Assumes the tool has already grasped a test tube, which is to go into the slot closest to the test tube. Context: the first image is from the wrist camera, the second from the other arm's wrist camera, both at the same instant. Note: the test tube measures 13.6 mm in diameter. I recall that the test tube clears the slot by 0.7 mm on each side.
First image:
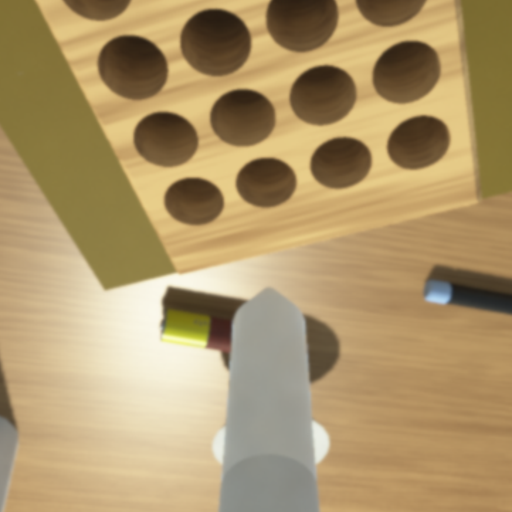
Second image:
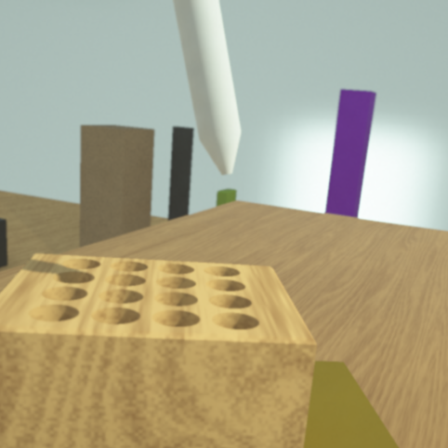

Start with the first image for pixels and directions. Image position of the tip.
(269, 294)

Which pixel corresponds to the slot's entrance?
(266, 183)

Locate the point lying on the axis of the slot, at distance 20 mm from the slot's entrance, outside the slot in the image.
(269, 236)

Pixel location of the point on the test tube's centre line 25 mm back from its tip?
(269, 366)

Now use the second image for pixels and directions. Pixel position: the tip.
(226, 173)

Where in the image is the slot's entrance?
(230, 301)

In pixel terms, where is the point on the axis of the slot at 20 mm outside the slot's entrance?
(235, 245)

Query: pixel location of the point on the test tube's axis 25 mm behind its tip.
(212, 94)

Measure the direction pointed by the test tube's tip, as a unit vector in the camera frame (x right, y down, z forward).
[0.18, 0.95, 0.26]

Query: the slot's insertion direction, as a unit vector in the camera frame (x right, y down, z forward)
[-0.08, 0.96, 0.29]

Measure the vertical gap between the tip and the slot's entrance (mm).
43.3

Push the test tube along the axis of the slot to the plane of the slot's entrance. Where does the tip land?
(216, 300)

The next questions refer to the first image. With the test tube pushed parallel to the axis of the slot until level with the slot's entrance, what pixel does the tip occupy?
(262, 167)

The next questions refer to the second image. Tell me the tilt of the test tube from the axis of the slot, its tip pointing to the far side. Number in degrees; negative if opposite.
-1

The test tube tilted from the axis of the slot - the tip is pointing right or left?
Right

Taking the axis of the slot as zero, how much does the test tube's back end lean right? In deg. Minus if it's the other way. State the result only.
-15
